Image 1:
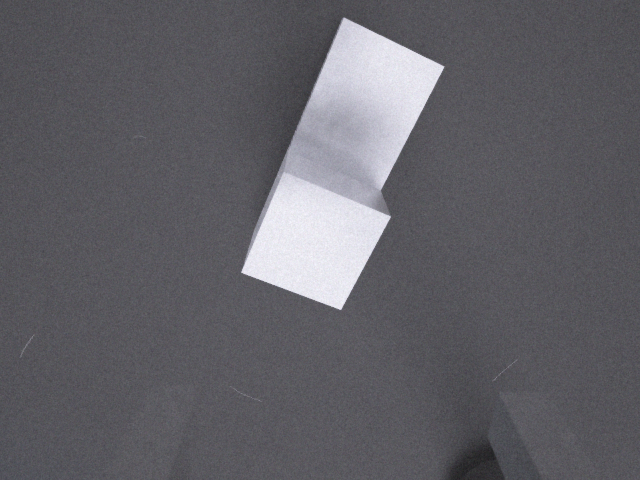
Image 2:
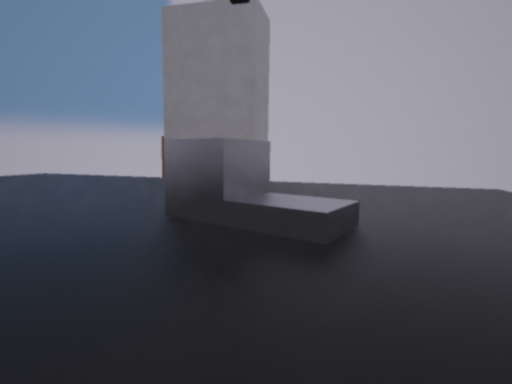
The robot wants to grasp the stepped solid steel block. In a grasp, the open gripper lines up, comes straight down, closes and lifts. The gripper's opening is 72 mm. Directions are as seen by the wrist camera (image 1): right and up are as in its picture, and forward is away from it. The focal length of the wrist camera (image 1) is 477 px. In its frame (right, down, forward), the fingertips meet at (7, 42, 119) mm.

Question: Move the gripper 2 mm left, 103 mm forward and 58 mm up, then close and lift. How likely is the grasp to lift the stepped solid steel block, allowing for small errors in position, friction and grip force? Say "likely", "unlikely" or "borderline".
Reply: borderline

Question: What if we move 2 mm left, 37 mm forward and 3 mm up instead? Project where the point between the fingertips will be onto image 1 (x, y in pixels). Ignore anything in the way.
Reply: (334, 358)

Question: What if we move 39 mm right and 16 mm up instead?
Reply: (504, 345)

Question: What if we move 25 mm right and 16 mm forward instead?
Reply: (432, 388)

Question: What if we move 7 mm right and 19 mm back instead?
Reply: (383, 439)

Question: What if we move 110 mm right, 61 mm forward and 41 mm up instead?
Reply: (629, 242)

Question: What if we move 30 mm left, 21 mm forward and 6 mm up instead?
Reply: (241, 361)

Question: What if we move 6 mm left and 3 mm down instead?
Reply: (322, 417)
